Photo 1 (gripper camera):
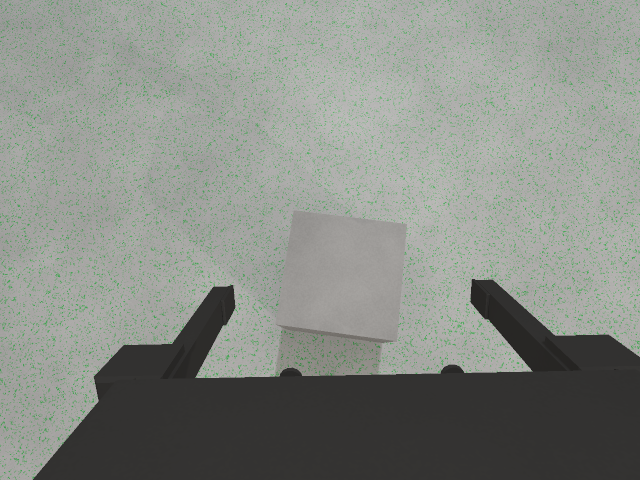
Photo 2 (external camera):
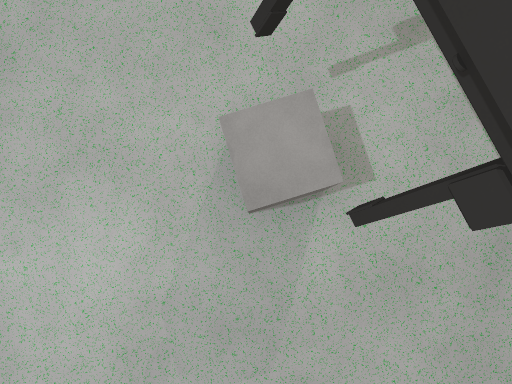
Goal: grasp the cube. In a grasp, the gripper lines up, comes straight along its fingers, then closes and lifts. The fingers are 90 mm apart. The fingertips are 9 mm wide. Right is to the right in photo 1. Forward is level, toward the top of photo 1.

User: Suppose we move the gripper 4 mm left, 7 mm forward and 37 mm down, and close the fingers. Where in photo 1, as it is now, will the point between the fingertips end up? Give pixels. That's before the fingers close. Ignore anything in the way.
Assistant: [339, 287]

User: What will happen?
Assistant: It's held firmly, and lifts cleanly.

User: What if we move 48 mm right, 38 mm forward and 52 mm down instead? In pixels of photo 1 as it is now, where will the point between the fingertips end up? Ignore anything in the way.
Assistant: [436, 233]

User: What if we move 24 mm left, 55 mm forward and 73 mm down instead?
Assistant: [303, 216]
